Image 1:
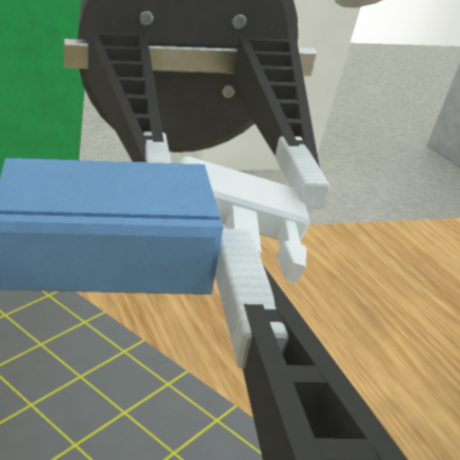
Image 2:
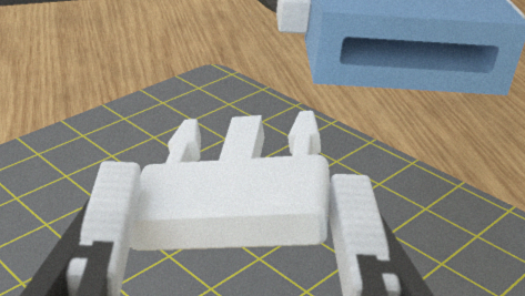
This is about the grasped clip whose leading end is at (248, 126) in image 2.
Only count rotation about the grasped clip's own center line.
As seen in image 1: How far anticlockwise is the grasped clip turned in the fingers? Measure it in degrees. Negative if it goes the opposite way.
-12

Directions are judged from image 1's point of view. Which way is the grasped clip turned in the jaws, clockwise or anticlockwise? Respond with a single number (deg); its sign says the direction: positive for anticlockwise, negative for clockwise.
-12

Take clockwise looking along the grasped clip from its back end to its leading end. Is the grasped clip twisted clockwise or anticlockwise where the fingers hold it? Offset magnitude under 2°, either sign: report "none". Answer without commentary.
Anticlockwise

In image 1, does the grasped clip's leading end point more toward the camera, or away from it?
Toward

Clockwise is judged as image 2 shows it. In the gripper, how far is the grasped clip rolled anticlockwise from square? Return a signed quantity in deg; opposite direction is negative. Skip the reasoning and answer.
12
